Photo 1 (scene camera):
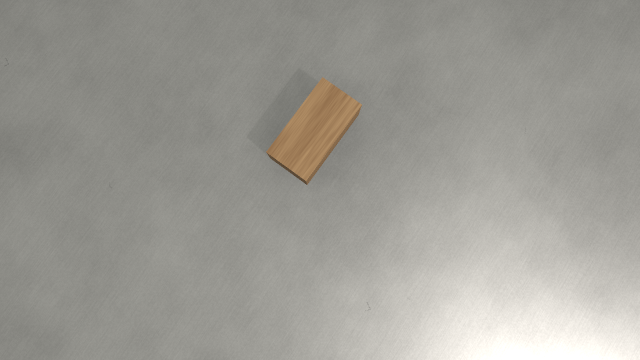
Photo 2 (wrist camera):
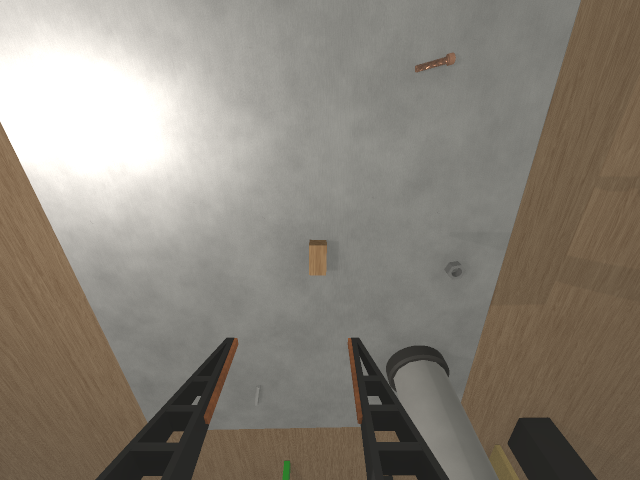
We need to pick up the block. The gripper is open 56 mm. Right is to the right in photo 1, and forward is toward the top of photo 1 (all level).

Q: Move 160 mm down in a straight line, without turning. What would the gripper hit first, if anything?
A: Nothing
